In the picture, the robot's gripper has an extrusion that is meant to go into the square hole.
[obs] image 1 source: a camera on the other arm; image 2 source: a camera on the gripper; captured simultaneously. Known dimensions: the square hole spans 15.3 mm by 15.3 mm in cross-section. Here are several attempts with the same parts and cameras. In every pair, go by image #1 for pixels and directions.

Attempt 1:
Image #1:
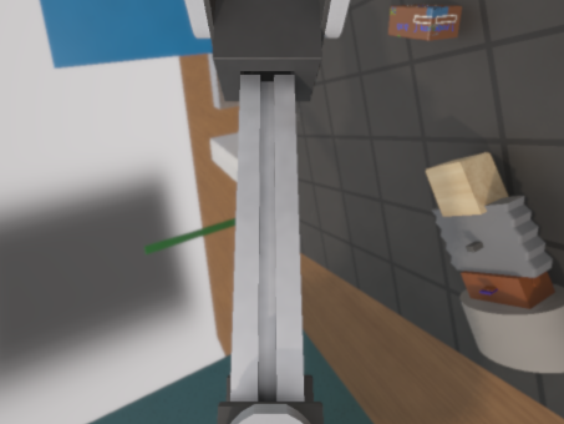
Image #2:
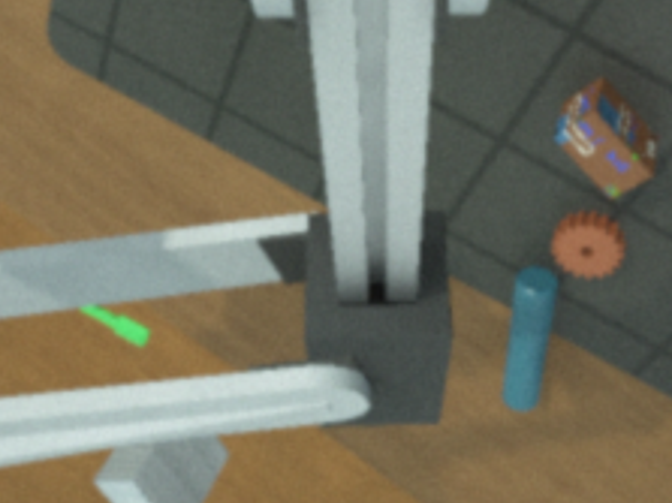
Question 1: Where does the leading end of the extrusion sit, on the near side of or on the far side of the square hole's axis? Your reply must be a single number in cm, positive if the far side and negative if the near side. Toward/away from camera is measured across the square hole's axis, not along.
0.00
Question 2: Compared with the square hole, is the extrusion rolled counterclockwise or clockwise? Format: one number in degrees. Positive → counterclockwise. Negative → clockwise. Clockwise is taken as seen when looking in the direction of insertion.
0
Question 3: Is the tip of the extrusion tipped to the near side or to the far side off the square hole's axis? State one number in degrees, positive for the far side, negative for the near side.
0
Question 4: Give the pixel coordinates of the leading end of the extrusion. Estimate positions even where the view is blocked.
(267, 86)
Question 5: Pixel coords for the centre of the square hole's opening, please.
(267, 83)
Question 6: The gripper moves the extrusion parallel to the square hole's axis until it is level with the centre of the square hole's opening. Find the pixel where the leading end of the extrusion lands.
(267, 83)

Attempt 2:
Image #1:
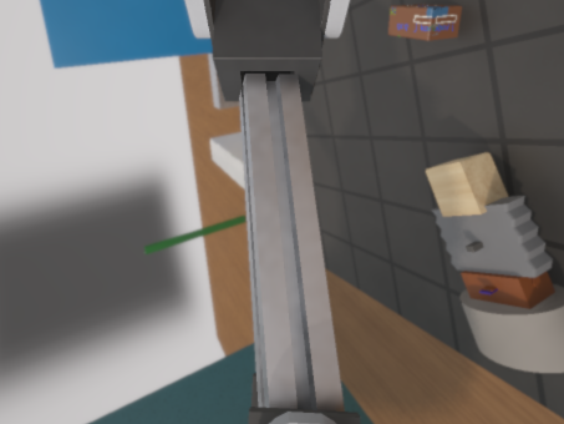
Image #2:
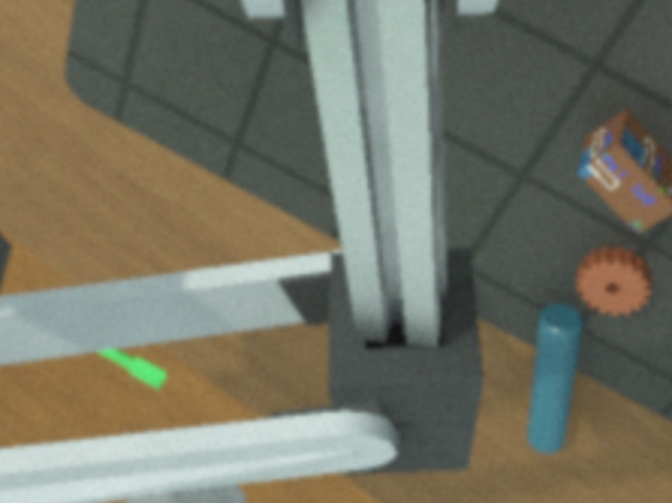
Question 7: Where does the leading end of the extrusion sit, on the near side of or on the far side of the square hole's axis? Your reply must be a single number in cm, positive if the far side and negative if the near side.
0.00
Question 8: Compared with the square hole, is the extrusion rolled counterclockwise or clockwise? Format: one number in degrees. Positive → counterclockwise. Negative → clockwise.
-11
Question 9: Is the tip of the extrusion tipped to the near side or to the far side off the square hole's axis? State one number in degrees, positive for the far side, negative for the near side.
+2
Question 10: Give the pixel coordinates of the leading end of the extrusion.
(267, 86)
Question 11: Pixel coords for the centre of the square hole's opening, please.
(267, 83)
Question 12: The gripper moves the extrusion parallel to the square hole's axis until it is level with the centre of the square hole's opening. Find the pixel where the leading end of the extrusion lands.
(267, 83)
